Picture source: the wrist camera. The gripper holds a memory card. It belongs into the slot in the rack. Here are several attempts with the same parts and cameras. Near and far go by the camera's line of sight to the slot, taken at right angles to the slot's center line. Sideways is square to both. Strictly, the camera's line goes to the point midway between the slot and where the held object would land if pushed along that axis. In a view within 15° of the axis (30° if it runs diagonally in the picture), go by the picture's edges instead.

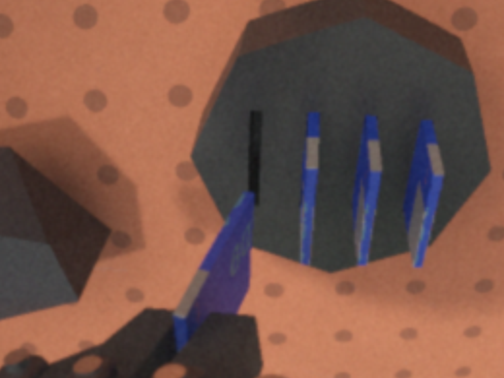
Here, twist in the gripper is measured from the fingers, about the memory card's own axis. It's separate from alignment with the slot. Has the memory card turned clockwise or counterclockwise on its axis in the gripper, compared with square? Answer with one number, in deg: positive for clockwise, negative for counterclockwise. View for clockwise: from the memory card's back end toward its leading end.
14
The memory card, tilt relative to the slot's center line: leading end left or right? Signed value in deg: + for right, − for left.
17
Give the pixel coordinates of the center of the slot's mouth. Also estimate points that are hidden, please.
(254,160)
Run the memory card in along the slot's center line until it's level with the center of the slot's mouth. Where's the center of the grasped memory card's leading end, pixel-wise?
(253,181)
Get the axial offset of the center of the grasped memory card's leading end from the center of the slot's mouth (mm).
19 mm

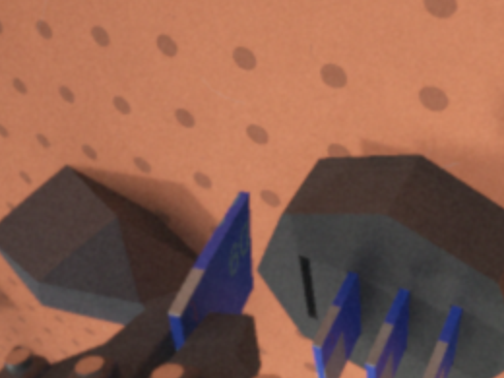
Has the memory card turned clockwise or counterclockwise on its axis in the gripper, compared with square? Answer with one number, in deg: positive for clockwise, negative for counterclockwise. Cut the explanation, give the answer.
10
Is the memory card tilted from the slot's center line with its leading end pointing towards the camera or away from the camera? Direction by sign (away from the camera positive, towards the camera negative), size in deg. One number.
15
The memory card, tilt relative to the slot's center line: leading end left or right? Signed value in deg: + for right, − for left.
-4
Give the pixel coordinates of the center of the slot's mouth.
(308,289)
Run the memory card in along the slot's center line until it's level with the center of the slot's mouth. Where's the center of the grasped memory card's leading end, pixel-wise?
(271,204)
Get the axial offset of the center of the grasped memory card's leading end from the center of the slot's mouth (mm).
10 mm

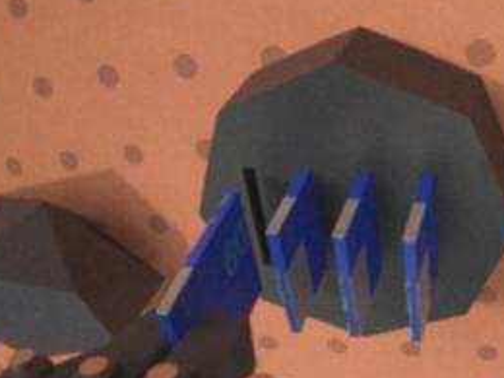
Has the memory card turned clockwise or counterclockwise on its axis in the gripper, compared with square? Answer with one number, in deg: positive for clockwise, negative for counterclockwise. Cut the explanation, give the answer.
0
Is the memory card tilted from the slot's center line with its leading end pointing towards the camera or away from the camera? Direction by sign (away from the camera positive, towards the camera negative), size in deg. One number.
0
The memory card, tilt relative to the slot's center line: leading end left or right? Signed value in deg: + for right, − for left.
0
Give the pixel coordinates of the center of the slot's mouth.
(259,218)
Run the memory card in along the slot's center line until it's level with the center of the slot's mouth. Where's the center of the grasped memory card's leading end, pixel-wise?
(259,218)
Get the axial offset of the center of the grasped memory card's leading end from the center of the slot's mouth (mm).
7 mm

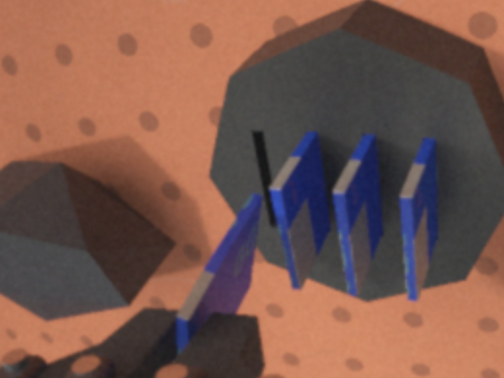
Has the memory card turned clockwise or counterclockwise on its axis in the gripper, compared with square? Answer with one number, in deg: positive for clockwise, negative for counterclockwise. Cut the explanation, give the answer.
18
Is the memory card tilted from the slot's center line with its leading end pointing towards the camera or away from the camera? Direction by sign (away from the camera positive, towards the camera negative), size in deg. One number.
0
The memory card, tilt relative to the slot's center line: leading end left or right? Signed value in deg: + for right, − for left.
0
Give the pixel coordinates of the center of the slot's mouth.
(266,181)
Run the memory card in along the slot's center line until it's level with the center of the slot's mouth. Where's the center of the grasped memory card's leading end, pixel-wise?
(280,193)
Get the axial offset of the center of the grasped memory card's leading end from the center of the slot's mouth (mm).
16 mm

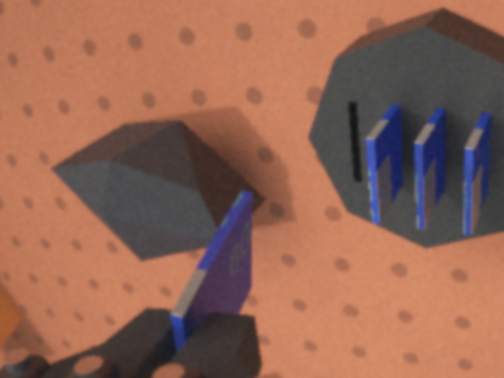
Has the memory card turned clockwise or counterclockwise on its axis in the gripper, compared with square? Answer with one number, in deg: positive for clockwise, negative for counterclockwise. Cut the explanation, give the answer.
12
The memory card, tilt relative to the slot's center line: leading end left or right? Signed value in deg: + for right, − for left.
-6
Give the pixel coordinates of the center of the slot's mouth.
(355,143)
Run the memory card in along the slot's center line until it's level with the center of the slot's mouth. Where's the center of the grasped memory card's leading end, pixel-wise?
(351,111)
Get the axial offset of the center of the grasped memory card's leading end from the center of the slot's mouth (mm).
59 mm

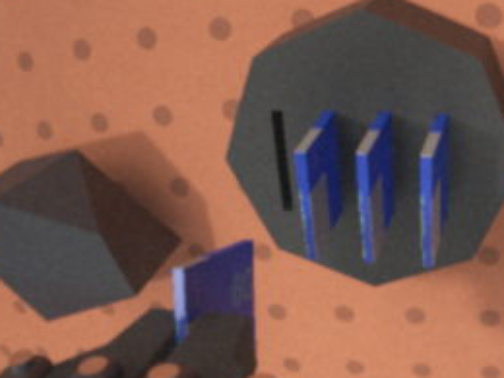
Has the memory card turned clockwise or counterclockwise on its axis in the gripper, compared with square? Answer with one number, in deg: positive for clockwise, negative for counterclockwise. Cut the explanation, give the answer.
-1
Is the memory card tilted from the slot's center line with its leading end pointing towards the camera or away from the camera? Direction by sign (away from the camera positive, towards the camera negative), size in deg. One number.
21
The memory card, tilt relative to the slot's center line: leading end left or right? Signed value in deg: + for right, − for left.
13
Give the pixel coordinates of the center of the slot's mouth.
(282,162)
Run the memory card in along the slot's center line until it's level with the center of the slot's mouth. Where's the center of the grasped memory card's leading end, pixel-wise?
(287,231)
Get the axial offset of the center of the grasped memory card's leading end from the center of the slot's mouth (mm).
25 mm

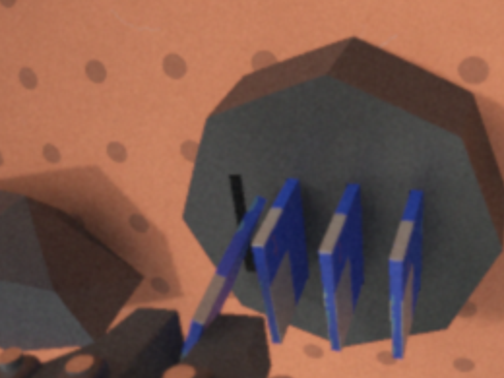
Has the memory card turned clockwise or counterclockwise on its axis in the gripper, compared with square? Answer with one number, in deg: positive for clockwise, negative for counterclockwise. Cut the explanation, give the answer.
29
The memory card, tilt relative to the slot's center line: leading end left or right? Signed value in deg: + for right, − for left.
-1
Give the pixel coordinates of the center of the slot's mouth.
(243,226)
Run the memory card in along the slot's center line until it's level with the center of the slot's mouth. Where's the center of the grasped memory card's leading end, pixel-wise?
(252,227)
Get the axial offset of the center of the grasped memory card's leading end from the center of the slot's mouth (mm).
4 mm
